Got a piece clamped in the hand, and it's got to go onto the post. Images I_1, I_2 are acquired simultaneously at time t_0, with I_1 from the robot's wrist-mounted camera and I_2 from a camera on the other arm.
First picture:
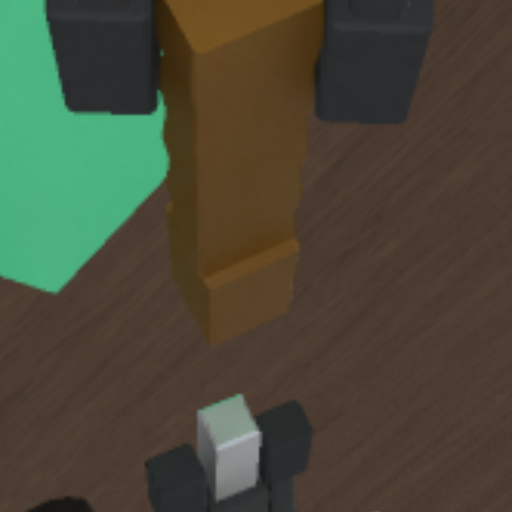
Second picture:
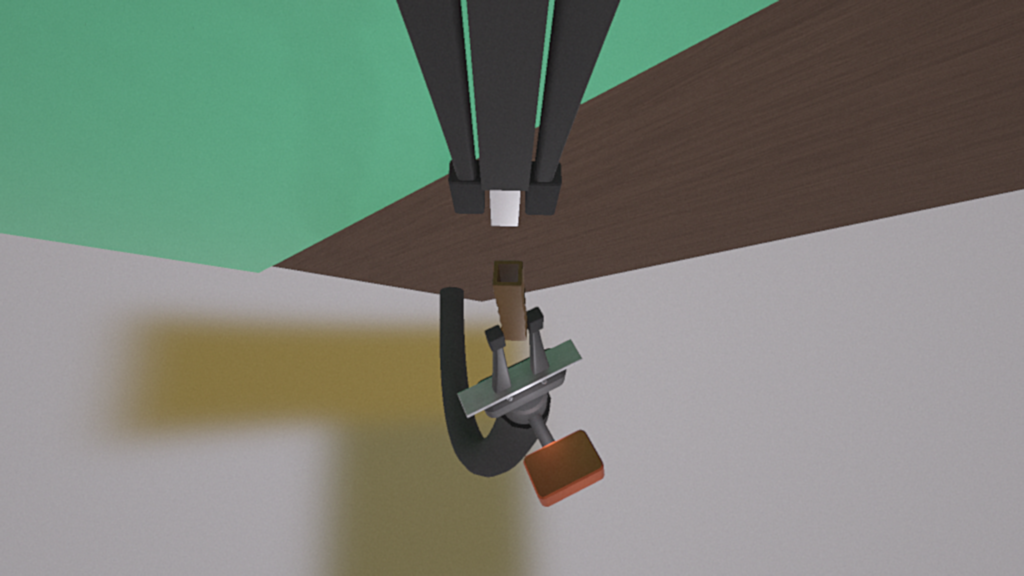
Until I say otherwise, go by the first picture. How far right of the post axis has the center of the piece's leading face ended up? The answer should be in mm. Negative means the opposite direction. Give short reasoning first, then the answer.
Leading end at [230, 290], post at [229, 420]
Gap along the axis ≈ 54.1 mm
Pushed straight on, it lands at [225, 434]
Its miss has a component of 3.3 px left
Scale that way ≈ 4.99 px/mm
Offset = 3.3 / 4.99 = 0.7 mm
Final answer: -0.7
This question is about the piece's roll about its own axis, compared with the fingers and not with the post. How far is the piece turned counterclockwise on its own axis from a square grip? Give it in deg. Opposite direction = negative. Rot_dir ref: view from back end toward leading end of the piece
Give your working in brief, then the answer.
Across its leading end, its midline runs from [189, 309] to [271, 272]
Square in the fingers, that would run from [184, 289] to [276, 292]
So it's rolled about 28° counterclockwise
Final answer: 28
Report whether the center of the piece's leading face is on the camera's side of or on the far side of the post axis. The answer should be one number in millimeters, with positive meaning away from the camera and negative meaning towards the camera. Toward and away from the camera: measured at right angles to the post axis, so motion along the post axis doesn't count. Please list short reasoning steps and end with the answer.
The first picture: leading end at [230, 290], post at [229, 420]
The second picture: leading end at [507, 272], post at [504, 215]
Let g be the gap along the axis, d the offset away from the first picture's camera, and s the offset to the right in the first picture
s ≈ -0.7 mm
In the first picture it looks 20.9 mm out along the axis: 0.44 g + 0.9 d = 20.9
In the second picture it looks 28.4 mm out along the axis: 0.49 g - 0.78 d + 0.39 s = 28.4
Solving: g = 53.7 mm, d = -3.0 mm
Final answer: -3.0
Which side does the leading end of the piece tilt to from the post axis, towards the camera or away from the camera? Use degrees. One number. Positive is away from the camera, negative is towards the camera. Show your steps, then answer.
If it were straight, the piece would be seen about 32° from end-on
It's seen about 22° from end-on
Its back end leans 32 - 22 = 10° towards the camera, so its leading end points away from the camera
Final answer: 10
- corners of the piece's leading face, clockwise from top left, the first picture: [169, 271], [250, 234], [291, 310], [209, 349]
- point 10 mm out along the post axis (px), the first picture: [230, 398]
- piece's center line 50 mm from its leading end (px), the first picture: [235, 142]
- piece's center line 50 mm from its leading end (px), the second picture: [513, 314]
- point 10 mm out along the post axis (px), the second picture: [504, 227]
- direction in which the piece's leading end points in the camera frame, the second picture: [-0.05, -0.47, -0.88]
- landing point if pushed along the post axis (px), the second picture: [509, 221]
